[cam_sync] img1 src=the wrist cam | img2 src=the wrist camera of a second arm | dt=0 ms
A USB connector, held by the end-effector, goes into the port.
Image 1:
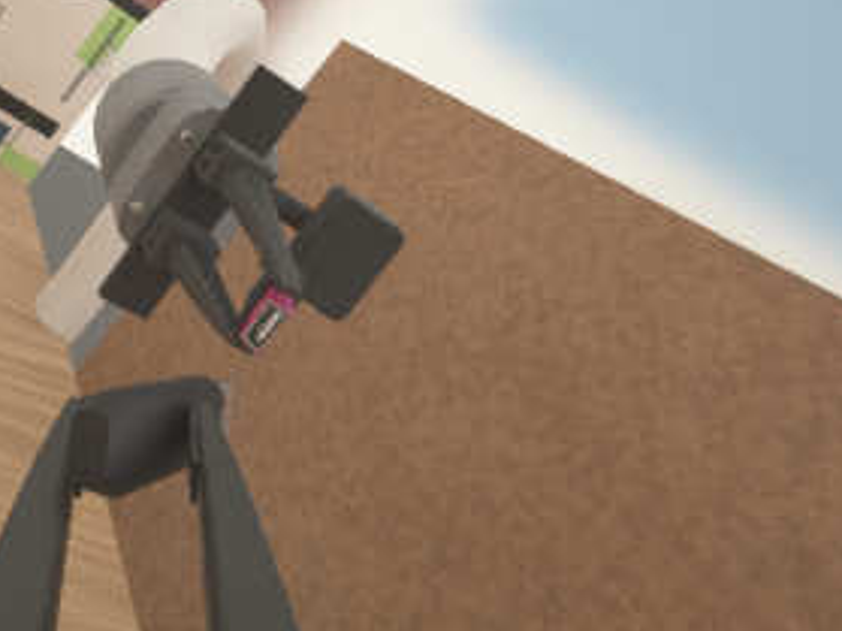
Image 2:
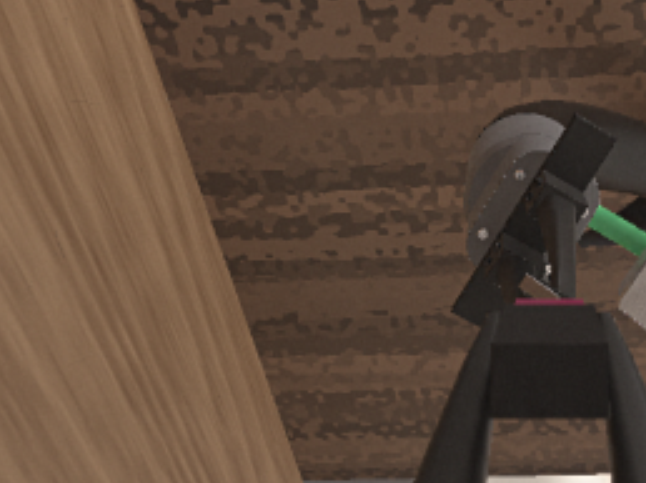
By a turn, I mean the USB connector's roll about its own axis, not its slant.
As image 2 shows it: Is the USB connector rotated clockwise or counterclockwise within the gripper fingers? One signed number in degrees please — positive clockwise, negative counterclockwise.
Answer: -7
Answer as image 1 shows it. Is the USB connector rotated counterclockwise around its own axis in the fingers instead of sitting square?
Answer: no
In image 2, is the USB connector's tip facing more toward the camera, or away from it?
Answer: toward
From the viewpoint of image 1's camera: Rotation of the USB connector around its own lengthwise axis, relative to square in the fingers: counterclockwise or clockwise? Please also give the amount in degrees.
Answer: 7° clockwise
